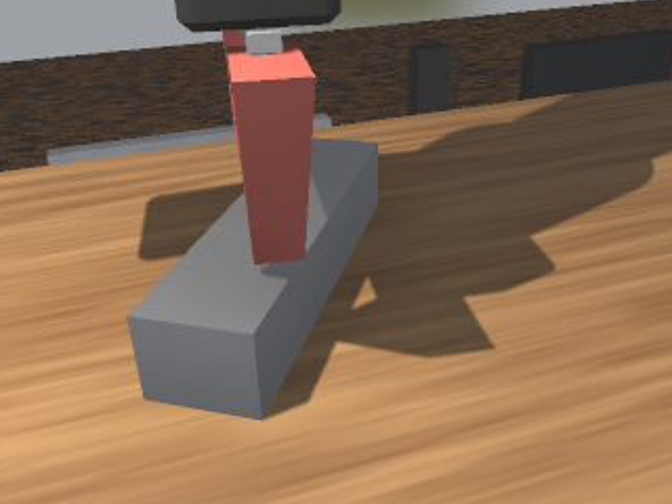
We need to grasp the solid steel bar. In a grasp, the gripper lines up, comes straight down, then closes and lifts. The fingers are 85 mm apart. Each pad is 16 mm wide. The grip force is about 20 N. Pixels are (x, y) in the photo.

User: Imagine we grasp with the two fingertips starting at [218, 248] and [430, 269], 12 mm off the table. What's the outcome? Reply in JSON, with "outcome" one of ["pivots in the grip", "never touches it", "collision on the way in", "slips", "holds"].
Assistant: {"outcome": "holds"}
